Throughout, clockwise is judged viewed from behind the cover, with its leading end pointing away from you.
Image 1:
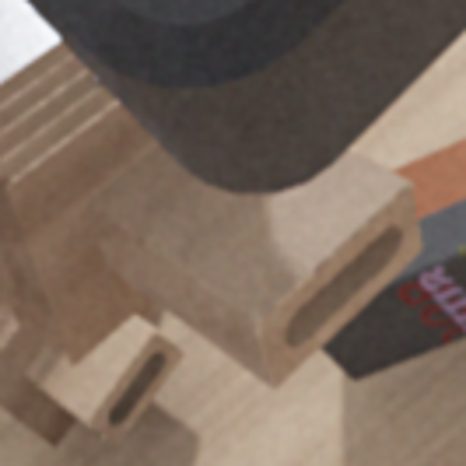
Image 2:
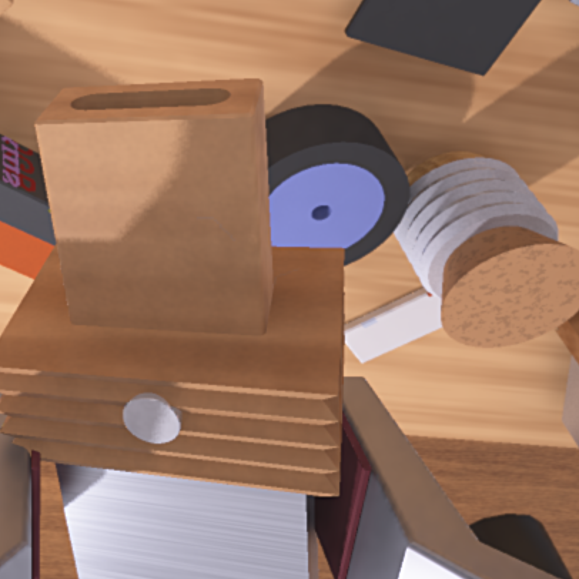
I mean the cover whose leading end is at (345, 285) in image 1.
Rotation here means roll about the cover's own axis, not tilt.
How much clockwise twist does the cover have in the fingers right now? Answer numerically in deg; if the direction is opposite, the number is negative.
-19.5
